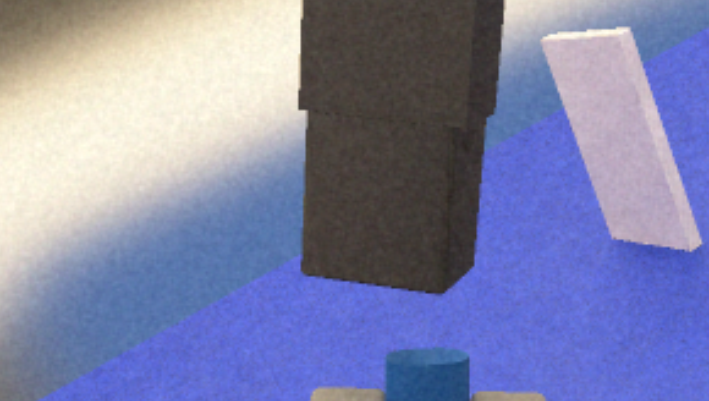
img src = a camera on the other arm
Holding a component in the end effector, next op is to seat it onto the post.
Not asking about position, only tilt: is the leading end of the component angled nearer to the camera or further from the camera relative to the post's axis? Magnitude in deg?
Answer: further, 3°

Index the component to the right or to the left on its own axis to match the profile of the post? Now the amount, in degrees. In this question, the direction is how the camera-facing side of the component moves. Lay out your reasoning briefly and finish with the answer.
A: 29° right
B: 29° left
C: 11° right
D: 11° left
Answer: Across its leading end, its midline runs from [320, 261] to [460, 281]
Matched to the post, that would run from [316, 270] to [460, 271]
So it's rolled about 29° to the left
=> A

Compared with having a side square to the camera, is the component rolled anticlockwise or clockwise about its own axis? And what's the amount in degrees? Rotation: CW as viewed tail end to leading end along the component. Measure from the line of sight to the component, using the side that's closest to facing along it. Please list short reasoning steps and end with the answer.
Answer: Across its leading end, its midline runs from [320, 261] to [460, 281]
Square to the camera, that would run from [315, 266] to [462, 275]
So it's rolled about 17° clockwise
=> clockwise, 17°

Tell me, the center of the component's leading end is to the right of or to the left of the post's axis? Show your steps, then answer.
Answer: Leading end at [389, 271], post at [427, 356]
Gap along the axis ≈ 10.1 mm
Pushed straight on, it lands at [390, 357]
Its miss has a component of 36.7 px to the left
Scale that way ≈ 8.73 px/mm
Offset = 36.7 / 8.73 = 4.2 mm
=> left

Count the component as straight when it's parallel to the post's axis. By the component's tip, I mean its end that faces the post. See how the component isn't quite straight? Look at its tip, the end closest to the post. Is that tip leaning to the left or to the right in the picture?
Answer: Left

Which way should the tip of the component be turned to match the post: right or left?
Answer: Right

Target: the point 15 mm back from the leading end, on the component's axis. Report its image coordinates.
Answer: [397, 135]

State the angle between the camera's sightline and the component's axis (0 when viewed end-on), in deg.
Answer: 75°

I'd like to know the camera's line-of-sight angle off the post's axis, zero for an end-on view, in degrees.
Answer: 75°
